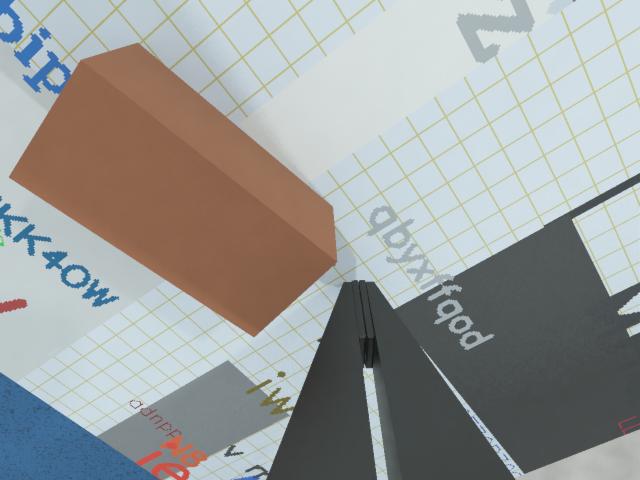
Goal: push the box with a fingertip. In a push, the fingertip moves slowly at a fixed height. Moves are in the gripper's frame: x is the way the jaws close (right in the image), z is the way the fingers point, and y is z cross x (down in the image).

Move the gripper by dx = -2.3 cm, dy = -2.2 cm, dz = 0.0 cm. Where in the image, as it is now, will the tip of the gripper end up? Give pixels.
(280, 235)

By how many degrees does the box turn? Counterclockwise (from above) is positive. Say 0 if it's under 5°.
0
